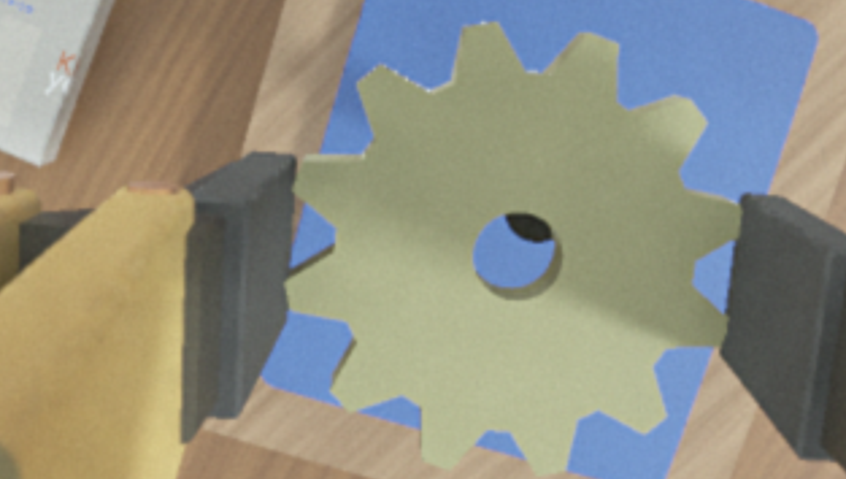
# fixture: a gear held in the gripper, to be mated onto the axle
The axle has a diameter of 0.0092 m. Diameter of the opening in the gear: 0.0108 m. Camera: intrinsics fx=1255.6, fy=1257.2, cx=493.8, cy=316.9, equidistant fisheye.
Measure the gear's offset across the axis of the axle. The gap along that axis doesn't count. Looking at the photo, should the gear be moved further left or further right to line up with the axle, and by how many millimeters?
Further right, 4.2 mm
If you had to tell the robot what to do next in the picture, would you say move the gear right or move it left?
I'd say move it right.
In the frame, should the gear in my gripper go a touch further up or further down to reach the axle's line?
up
